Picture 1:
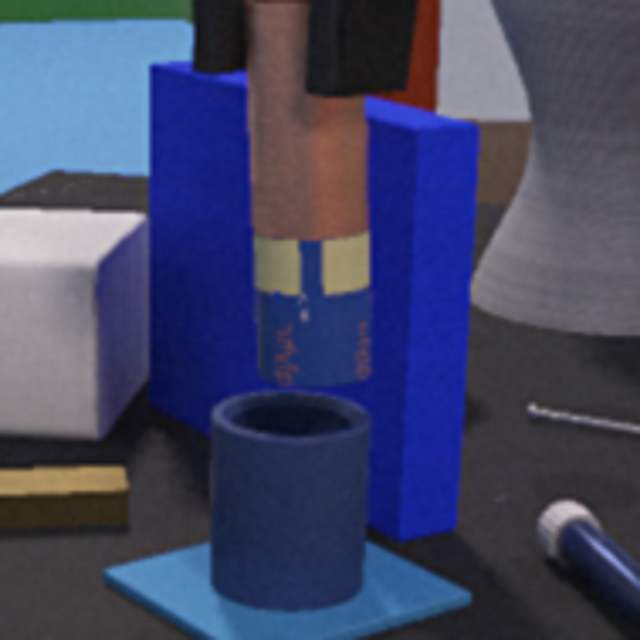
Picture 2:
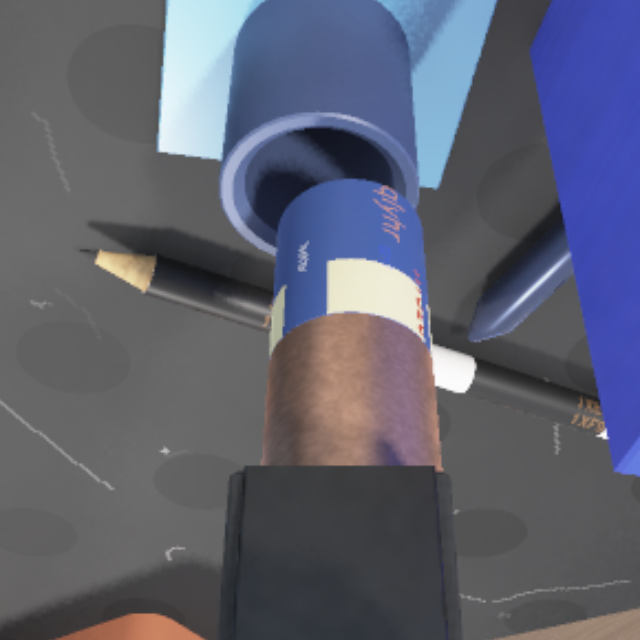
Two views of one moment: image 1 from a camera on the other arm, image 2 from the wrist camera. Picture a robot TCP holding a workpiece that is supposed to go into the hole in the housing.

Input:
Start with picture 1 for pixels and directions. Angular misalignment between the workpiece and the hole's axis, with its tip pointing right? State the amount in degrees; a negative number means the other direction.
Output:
3
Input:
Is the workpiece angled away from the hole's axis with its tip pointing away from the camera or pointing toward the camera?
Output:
Toward
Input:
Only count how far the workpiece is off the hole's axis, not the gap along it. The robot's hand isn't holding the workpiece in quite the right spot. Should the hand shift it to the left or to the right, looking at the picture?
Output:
It should shift it to the left.
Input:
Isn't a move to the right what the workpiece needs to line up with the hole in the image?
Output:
No
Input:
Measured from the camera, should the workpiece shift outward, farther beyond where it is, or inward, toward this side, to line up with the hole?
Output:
Inward
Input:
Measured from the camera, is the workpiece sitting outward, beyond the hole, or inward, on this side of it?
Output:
Outward
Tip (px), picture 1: (314, 374)
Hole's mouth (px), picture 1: (291, 414)
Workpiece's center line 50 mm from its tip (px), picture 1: (307, 107)
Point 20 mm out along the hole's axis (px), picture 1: (293, 310)
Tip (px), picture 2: (349, 235)
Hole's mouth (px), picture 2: (319, 194)
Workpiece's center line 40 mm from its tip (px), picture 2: (351, 450)
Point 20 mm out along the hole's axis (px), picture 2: (317, 292)
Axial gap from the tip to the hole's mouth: 7.2 mm
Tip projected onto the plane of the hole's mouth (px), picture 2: (349, 202)
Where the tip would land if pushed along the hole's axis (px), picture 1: (313, 411)
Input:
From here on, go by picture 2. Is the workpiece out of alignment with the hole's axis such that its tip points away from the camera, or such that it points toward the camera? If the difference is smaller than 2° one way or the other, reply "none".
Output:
Away
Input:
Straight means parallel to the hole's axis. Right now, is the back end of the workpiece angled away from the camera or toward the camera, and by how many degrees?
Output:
Toward the camera, 4 degrees
